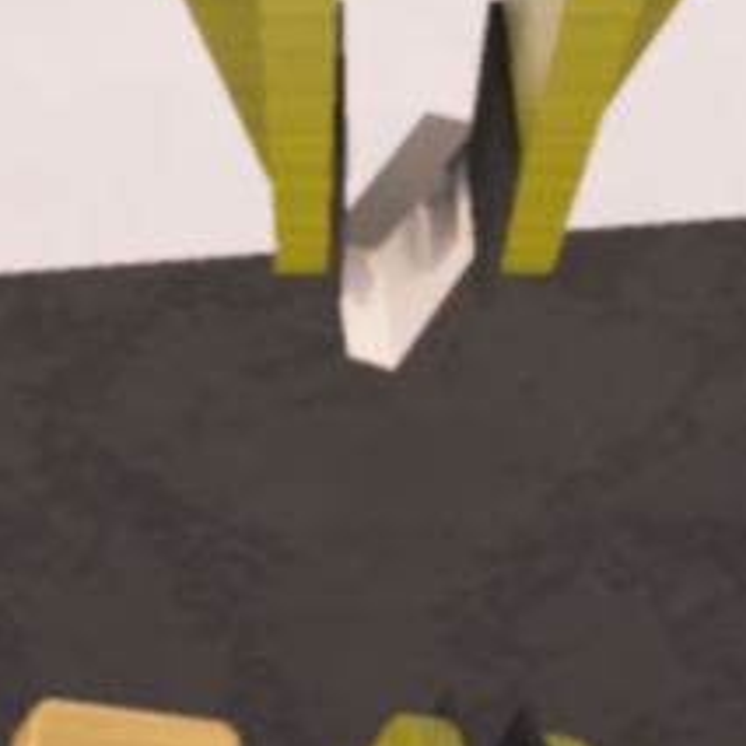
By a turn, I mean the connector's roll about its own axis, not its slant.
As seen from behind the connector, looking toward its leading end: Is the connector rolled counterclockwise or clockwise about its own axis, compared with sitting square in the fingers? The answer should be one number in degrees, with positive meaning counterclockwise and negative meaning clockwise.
-30
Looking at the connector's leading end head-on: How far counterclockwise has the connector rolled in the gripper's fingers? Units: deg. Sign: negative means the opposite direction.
30
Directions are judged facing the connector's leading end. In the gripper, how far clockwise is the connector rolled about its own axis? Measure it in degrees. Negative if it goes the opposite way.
-30
